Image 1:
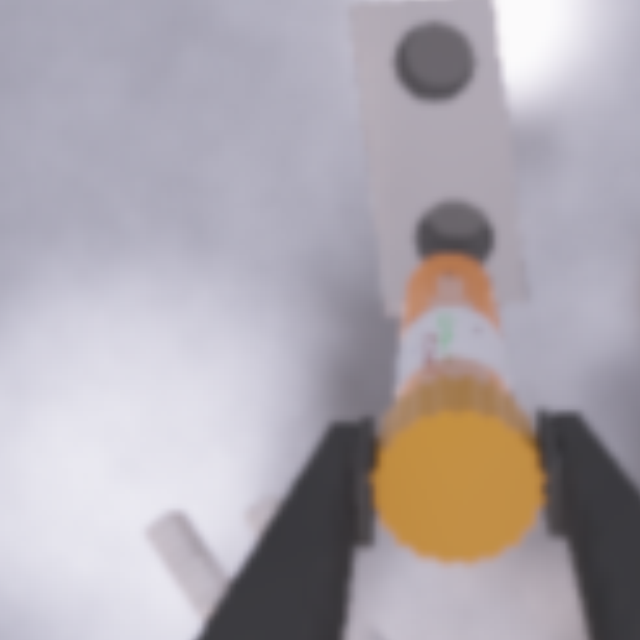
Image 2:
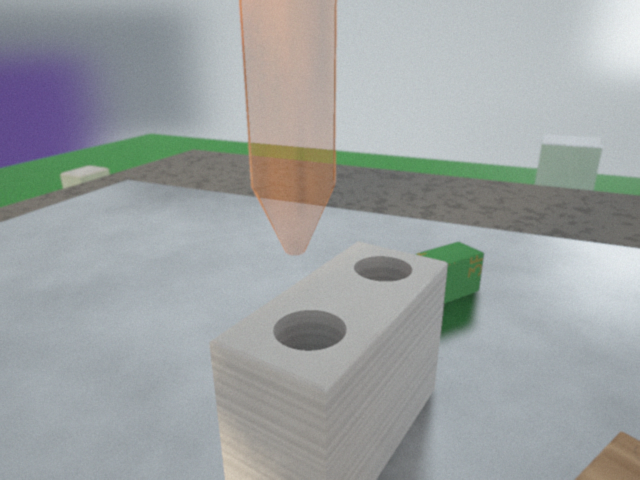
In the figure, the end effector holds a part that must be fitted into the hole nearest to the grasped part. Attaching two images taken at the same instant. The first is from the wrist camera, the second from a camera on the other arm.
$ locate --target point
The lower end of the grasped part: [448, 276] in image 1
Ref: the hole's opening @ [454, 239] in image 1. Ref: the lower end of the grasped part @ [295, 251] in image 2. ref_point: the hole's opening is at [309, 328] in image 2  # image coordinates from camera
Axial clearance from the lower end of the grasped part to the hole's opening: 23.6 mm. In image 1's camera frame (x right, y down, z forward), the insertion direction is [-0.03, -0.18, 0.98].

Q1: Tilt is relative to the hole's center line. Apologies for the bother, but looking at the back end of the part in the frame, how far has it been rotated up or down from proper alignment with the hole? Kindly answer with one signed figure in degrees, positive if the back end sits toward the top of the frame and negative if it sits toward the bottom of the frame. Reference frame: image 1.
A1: -2°
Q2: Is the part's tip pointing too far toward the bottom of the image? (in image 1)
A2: No
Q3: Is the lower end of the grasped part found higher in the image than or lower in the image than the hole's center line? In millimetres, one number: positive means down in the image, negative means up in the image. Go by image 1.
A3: 4
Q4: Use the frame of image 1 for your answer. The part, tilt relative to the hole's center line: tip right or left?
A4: left
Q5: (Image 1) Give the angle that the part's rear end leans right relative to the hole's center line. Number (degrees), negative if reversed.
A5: 2
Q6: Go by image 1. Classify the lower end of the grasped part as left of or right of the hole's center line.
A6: left
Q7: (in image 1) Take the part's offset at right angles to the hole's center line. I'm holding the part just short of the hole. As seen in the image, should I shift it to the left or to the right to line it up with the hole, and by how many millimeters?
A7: To the right, 1 mm
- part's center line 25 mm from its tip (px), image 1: [449, 307]
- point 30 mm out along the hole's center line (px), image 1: [451, 266]
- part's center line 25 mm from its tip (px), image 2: [292, 148]
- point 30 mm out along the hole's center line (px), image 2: [307, 222]
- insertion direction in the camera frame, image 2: [0.01, 0.92, 0.38]
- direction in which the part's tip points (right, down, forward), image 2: [0.00, 0.91, 0.43]
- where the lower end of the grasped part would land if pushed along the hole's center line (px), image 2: [297, 334]
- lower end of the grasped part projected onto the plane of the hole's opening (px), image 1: [450, 254]
